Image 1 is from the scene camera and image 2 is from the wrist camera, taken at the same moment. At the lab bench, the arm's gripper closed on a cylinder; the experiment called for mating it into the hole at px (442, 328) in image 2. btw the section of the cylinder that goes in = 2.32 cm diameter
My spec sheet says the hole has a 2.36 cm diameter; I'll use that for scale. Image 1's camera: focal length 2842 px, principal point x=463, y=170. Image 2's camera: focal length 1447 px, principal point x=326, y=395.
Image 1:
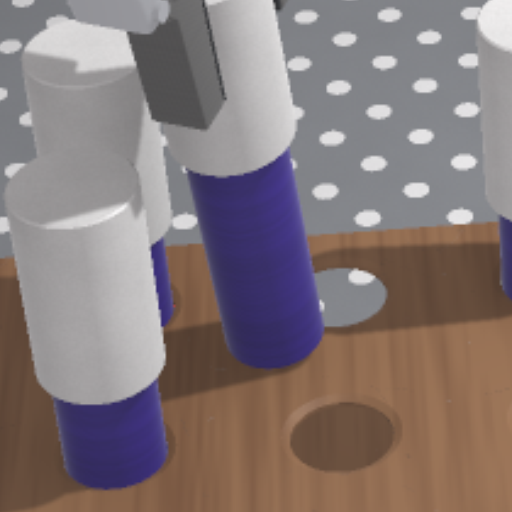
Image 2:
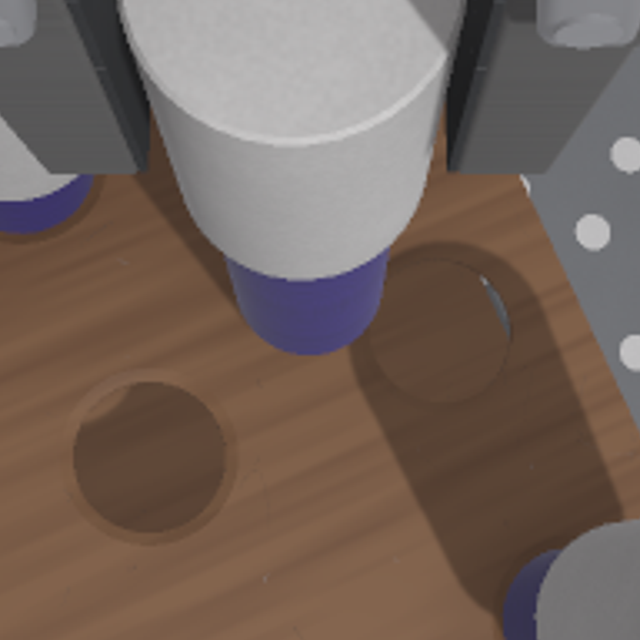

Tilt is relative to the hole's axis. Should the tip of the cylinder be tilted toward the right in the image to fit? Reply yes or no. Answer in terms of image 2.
no
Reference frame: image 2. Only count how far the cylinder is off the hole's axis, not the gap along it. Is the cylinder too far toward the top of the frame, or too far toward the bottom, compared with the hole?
Too far toward the top
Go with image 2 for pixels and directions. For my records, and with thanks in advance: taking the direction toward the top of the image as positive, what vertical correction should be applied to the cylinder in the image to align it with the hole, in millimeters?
-6.1 mm
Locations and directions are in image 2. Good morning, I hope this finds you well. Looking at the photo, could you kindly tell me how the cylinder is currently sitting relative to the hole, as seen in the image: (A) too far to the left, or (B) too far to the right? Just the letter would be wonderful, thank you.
A
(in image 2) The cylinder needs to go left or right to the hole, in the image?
Right
